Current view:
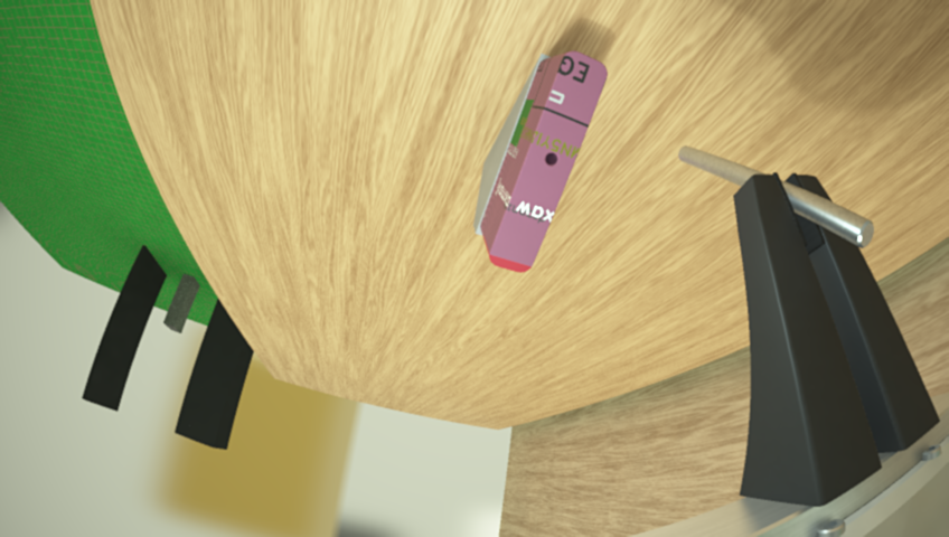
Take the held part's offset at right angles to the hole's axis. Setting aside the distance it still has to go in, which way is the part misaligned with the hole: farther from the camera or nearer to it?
Farther
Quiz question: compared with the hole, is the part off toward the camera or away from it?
Away from it
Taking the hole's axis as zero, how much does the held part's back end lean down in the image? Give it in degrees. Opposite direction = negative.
1
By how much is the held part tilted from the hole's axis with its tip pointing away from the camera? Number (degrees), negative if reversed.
0
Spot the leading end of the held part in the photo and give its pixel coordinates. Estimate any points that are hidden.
[684, 153]
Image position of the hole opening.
[551, 159]
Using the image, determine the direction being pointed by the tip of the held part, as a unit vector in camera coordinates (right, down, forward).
[-0.08, -0.42, 0.90]
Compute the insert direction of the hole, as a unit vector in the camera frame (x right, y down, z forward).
[-0.08, -0.41, 0.91]
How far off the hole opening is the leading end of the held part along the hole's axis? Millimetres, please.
80 mm
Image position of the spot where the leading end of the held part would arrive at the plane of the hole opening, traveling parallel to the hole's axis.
[589, 126]
